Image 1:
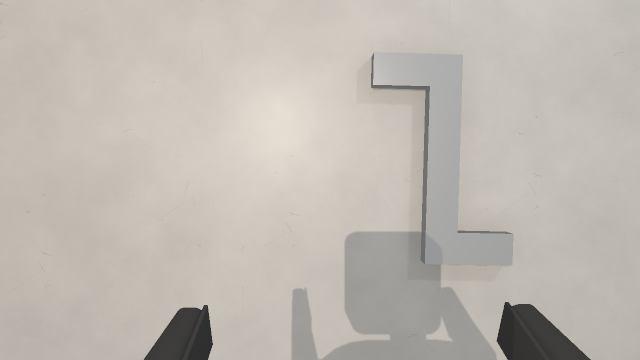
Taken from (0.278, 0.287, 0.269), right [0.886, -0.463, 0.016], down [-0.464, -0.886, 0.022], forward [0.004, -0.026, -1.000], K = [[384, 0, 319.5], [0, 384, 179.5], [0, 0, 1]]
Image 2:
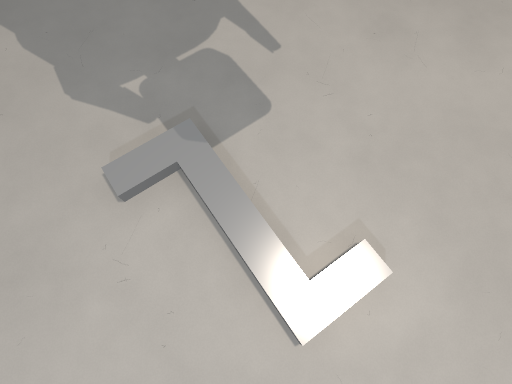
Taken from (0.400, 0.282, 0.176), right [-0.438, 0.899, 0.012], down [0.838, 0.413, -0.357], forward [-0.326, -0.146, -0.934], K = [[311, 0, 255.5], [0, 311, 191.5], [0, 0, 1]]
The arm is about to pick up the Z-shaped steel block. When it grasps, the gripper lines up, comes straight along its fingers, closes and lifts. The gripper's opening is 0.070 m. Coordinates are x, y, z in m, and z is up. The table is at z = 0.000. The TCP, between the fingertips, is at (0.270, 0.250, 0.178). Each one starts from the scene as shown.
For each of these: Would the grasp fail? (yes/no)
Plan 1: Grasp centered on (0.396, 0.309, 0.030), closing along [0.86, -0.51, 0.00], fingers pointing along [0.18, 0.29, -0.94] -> yes
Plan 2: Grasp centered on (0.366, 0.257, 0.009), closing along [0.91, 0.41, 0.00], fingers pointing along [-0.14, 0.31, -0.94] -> yes
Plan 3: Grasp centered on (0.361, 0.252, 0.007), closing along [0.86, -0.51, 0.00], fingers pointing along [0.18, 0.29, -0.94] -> no
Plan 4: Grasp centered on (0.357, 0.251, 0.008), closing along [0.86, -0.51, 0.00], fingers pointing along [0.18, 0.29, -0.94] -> no
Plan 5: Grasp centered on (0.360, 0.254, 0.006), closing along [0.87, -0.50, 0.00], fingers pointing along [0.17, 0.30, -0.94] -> no
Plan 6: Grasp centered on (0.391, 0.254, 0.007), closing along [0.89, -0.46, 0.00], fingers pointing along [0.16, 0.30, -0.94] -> yes
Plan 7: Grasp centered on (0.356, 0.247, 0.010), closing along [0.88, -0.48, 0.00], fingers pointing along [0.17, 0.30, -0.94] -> no
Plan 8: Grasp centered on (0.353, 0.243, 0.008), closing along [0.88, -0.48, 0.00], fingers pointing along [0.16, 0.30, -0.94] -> no
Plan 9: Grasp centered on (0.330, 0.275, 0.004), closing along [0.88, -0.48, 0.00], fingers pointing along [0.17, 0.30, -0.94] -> yes
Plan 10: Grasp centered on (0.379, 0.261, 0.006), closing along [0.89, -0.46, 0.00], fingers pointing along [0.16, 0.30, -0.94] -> no
